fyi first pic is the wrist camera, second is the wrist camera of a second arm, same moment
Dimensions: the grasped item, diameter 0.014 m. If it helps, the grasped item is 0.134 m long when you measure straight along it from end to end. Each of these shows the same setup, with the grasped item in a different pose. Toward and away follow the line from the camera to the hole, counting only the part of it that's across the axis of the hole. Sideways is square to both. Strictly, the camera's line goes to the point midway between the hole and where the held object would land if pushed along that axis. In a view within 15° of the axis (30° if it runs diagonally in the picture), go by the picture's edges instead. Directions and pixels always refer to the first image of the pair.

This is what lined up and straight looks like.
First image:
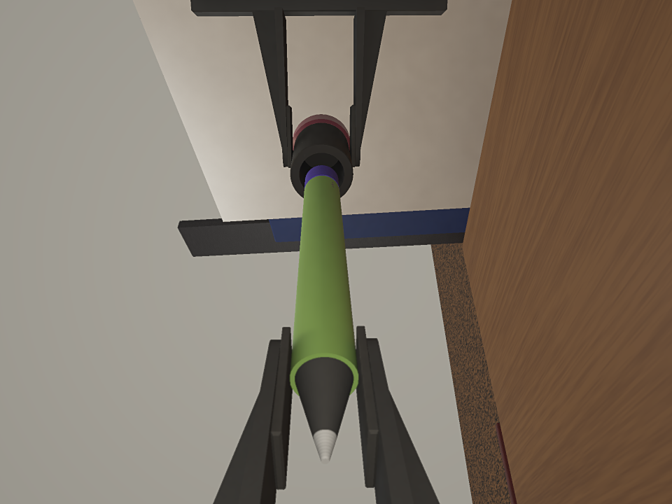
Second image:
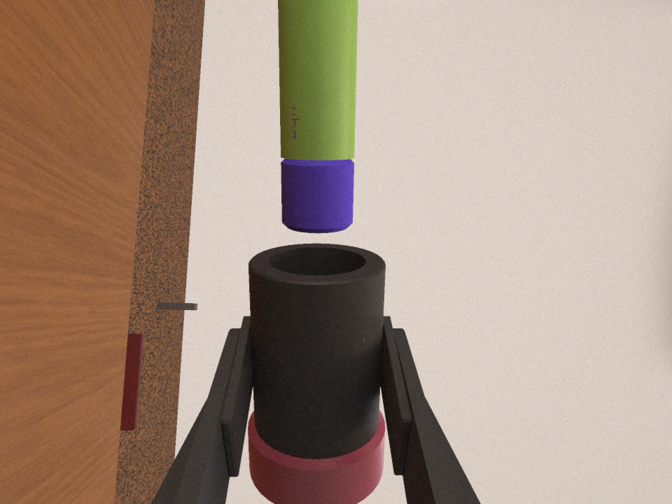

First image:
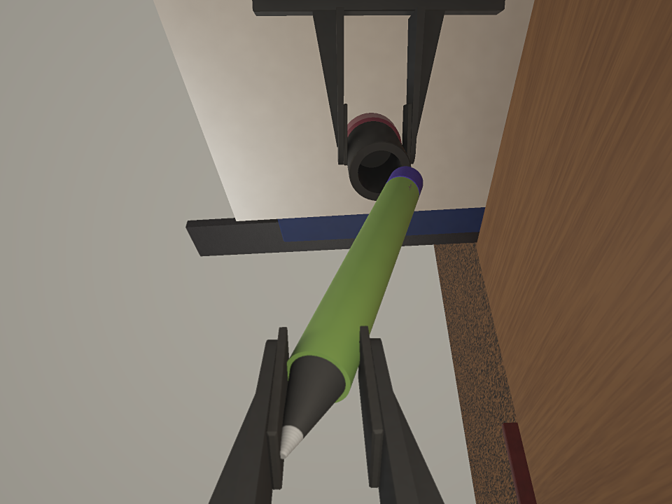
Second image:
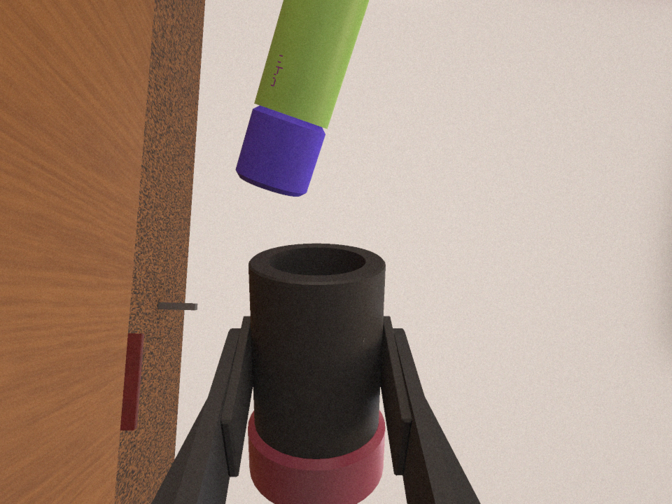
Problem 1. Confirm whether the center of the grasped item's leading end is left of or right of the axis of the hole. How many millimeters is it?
Right, 9 mm
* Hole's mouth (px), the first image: [380, 172]
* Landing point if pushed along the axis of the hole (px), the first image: [400, 169]

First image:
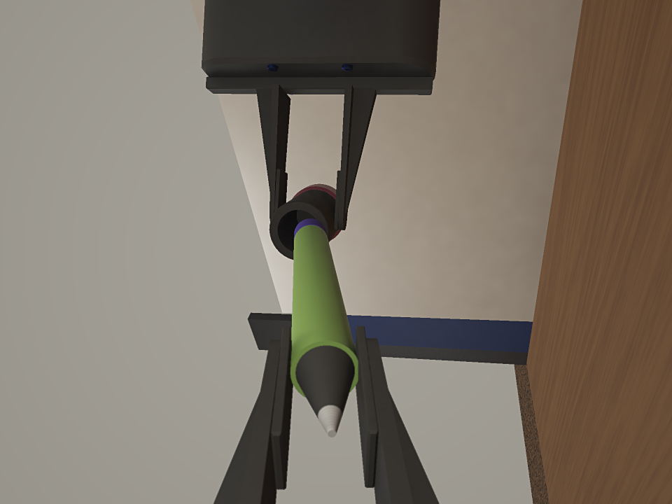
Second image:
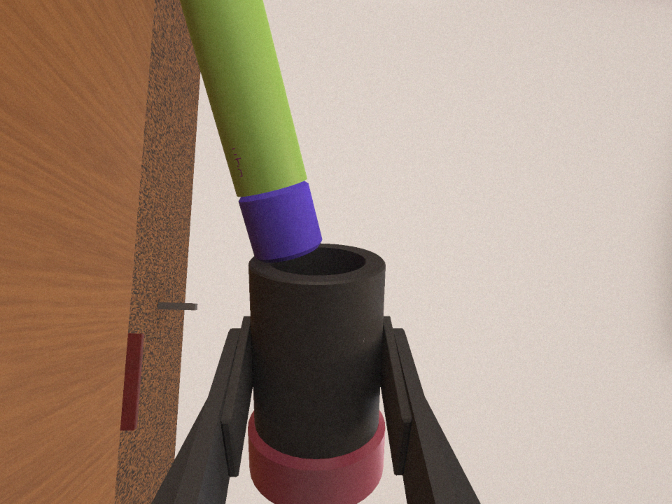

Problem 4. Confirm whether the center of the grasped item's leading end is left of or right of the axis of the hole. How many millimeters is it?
Right, 6 mm

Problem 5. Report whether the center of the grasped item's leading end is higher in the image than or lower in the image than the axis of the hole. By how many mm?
0 mm
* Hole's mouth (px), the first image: [298, 231]
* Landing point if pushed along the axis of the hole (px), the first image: [311, 232]

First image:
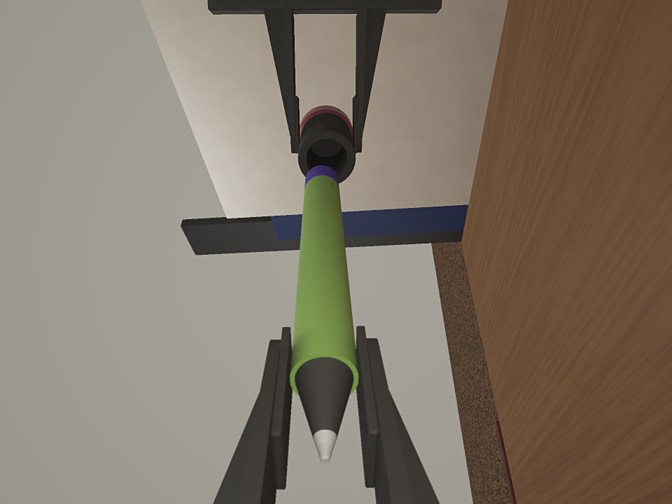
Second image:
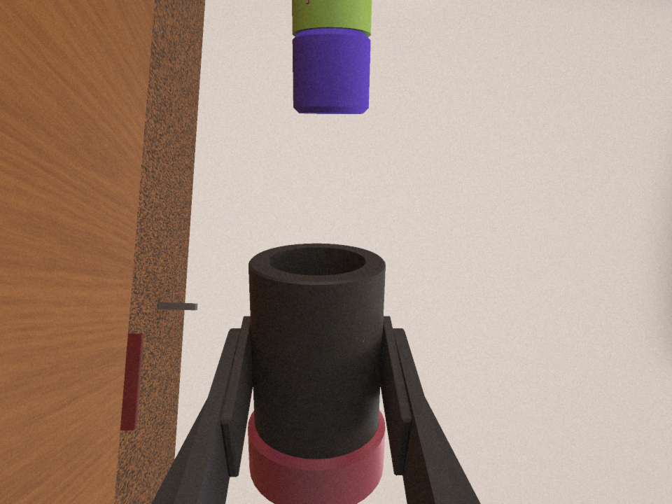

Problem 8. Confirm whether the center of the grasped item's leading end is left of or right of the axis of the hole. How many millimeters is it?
Left, 2 mm

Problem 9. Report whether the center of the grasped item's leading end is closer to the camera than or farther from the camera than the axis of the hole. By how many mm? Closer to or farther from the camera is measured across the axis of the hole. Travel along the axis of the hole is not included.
0 mm
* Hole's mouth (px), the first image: [326, 159]
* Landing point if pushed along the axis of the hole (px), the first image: [321, 159]

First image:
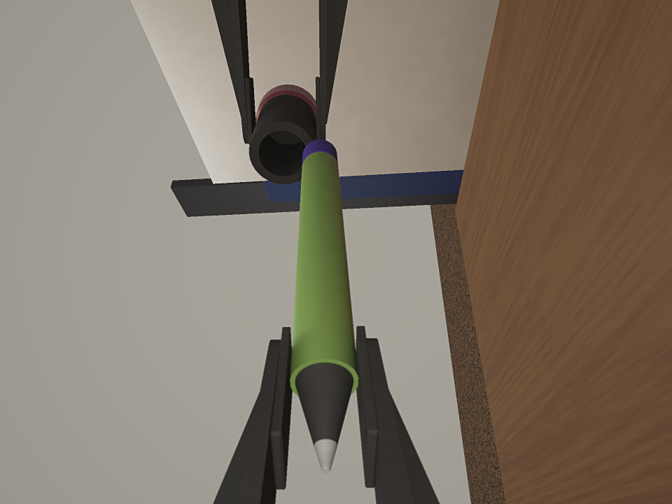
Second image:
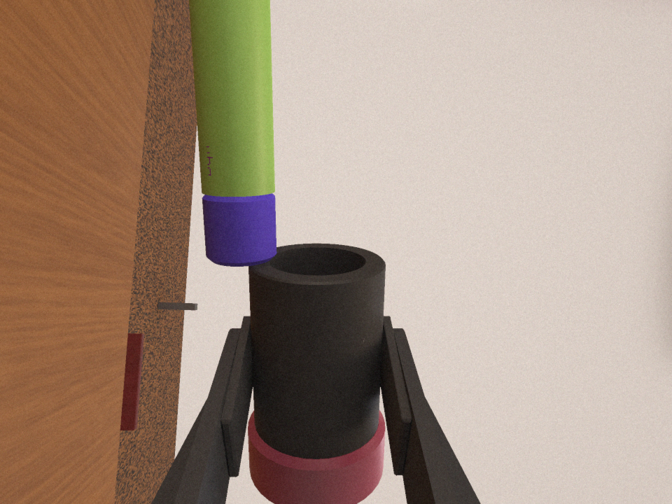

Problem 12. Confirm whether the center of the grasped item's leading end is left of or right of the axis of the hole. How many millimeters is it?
Right, 15 mm
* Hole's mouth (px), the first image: [282, 154]
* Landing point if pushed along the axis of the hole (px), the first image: [319, 154]
